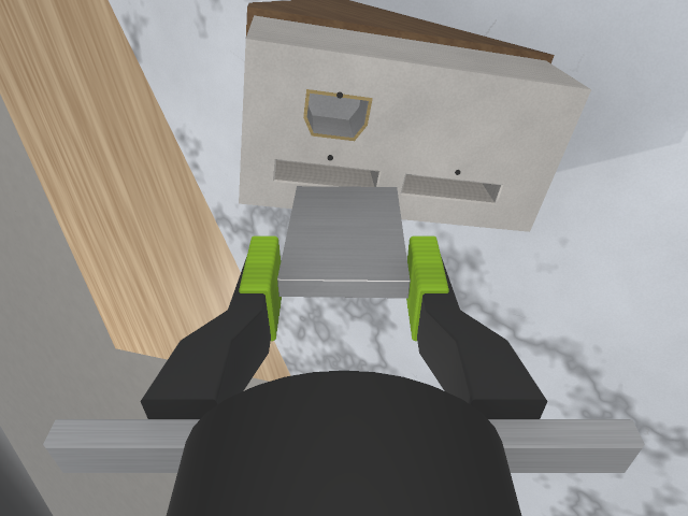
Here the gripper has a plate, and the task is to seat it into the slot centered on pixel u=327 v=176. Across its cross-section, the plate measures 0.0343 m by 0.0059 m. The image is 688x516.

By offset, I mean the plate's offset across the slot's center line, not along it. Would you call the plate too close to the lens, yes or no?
No
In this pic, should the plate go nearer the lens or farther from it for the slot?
Nearer
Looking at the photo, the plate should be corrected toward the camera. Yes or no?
Yes
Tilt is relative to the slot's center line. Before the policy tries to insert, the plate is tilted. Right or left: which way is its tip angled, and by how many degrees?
Right, 5.7 degrees
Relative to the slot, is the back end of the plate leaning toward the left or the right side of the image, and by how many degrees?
Toward the left side, 5.7 degrees
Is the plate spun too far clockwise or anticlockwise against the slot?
anticlockwise
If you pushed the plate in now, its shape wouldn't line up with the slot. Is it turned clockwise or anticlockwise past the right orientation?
It's turned anticlockwise past it.
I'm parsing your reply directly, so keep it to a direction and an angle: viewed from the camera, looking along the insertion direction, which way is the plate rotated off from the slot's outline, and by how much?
counterclockwise 9.0°
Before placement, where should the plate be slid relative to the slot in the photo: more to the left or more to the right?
It should be slid more to the left.
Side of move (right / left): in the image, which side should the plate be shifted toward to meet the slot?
Left
